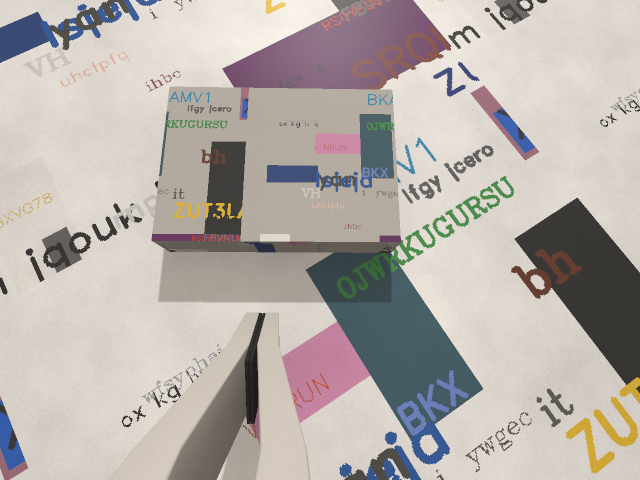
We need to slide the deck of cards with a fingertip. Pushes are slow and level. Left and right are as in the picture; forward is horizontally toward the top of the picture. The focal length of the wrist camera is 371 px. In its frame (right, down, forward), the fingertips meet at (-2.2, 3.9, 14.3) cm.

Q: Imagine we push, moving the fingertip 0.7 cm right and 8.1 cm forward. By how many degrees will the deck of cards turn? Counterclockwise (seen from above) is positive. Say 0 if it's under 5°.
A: 0
